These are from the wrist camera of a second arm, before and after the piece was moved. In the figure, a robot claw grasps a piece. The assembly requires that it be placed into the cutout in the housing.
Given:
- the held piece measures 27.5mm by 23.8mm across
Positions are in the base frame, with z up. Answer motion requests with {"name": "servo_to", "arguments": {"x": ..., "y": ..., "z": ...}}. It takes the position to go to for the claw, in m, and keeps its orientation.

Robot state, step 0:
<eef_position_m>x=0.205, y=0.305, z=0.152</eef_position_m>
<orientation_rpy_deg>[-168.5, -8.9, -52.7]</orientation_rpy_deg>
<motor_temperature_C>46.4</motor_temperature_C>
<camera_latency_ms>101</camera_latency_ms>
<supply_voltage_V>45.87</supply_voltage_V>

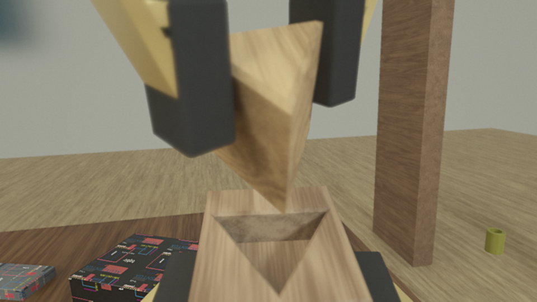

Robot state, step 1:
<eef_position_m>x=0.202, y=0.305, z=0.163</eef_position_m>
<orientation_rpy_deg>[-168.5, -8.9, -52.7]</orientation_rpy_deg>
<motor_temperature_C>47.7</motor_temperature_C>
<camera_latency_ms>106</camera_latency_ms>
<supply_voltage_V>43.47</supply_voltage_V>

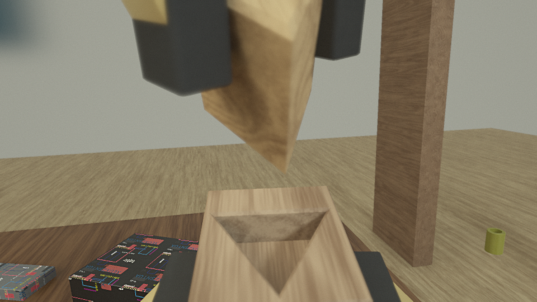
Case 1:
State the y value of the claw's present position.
0.305
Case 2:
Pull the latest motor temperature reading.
47.7 C
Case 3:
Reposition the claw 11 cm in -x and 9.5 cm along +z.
{"name": "servo_to", "arguments": {"x": 0.092, "y": 0.305, "z": 0.258}}
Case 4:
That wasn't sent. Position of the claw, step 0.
x=0.205, y=0.305, z=0.152
